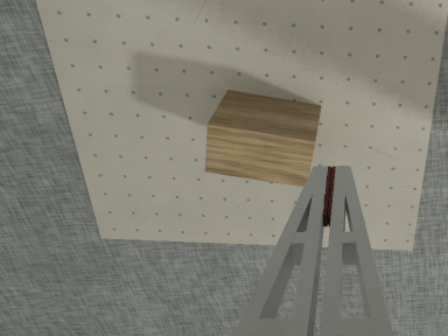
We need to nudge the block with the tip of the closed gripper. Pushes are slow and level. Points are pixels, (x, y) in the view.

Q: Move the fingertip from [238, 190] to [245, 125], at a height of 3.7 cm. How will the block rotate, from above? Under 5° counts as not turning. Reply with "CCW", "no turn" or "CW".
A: CW
